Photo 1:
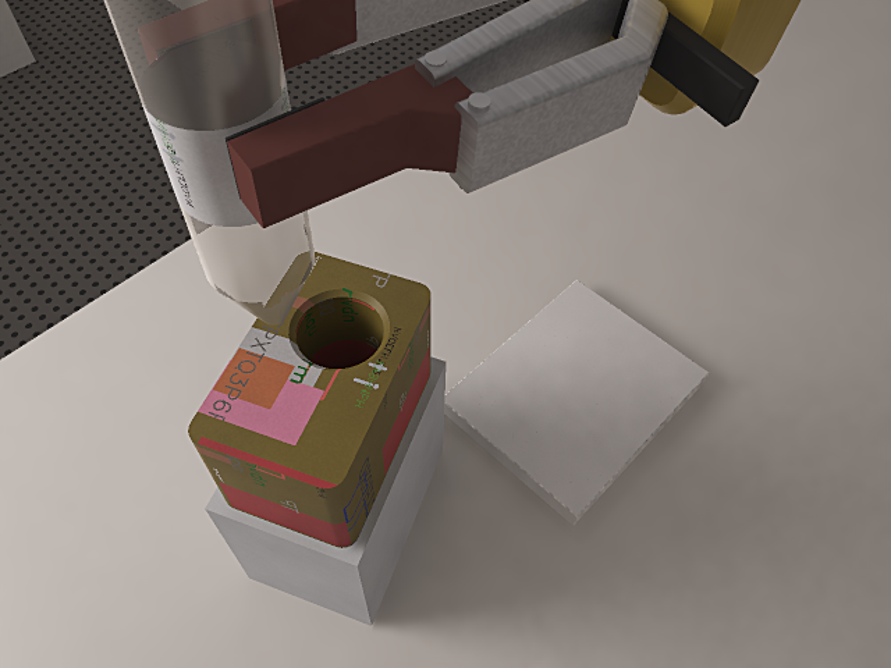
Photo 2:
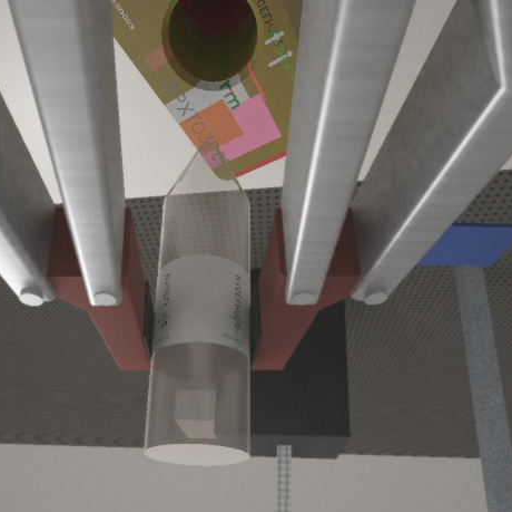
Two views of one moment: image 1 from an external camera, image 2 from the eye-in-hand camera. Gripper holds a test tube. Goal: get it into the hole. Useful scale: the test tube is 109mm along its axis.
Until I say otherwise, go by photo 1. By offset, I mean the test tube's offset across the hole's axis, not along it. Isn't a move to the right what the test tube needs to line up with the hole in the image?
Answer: Yes
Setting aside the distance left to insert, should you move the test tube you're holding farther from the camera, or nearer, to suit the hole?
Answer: Farther
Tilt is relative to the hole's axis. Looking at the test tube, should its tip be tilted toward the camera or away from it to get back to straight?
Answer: toward
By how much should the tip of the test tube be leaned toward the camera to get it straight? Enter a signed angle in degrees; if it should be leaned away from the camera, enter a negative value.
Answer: 1.6°
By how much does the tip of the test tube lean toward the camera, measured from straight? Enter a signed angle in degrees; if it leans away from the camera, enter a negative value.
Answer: -1.6°
